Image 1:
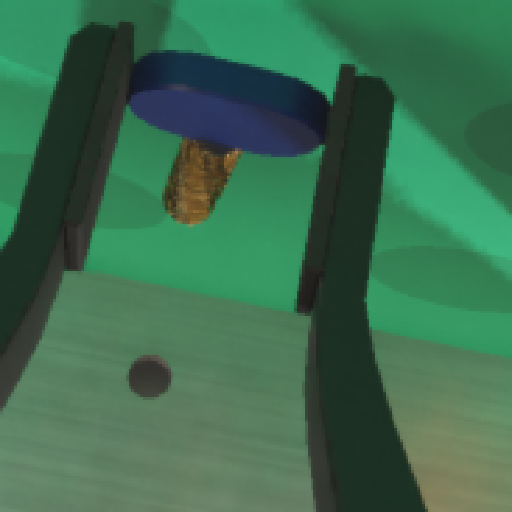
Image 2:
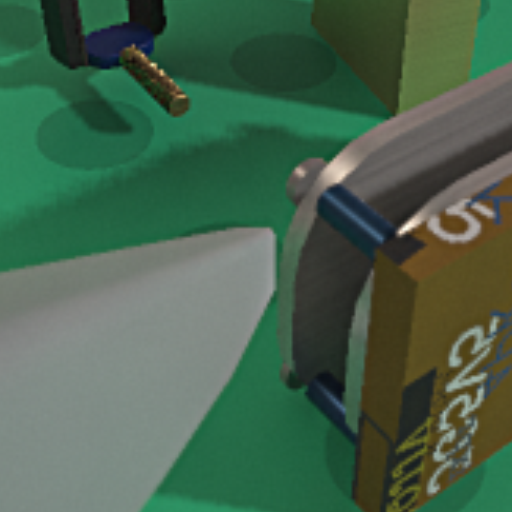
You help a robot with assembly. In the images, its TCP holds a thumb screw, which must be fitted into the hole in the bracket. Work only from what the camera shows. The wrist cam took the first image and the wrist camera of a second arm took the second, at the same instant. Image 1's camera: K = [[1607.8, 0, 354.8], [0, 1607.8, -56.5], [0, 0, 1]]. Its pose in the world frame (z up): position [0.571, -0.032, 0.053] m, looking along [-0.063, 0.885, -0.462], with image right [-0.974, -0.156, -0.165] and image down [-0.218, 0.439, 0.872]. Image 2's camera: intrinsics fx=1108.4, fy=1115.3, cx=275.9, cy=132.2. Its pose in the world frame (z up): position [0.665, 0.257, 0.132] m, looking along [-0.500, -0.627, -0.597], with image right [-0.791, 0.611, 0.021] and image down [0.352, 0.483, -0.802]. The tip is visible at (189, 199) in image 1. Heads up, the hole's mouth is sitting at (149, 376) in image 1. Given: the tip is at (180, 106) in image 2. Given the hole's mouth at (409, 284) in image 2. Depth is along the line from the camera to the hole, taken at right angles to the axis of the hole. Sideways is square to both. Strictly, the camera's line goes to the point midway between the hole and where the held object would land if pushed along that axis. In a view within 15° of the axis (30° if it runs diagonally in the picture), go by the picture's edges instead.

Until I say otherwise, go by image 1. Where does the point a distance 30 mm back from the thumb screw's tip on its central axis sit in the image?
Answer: (236, 86)
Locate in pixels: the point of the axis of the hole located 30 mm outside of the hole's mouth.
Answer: (161, 321)
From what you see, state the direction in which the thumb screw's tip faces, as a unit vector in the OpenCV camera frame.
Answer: [-0.21, 0.42, 0.88]
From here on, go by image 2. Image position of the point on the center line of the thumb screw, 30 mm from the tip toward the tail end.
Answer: (107, 35)
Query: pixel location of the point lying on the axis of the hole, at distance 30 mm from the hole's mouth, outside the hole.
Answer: (288, 183)
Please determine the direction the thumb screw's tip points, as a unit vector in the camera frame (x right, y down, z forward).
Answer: [0.57, 0.51, -0.65]
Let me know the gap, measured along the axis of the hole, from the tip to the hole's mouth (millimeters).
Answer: 63.6 mm
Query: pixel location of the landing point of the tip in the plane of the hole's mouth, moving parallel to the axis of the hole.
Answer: (407, 299)
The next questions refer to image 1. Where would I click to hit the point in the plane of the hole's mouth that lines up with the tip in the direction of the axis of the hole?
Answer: (156, 350)
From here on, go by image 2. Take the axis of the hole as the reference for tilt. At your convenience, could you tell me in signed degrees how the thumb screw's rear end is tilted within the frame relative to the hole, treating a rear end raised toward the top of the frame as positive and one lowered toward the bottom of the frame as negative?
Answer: +3°
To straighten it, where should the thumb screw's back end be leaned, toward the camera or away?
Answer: It should be leaned toward the camera.
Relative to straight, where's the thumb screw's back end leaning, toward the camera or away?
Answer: It's leaning away from the camera.
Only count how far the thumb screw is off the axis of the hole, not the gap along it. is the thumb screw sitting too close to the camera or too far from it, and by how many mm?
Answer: too far from the camera, 2.8 mm
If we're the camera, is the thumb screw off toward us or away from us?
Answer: away from us
